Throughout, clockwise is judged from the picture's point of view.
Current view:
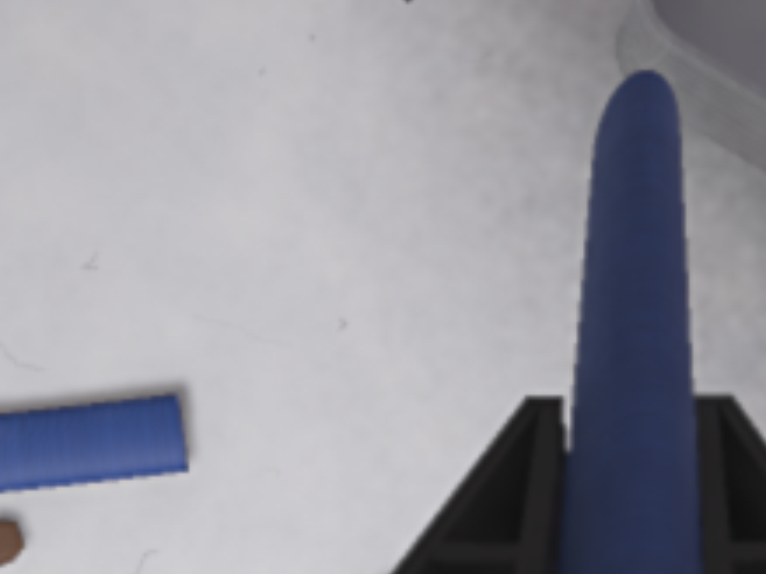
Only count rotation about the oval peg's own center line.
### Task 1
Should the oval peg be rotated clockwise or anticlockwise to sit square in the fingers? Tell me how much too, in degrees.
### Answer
Anticlockwise, 9°
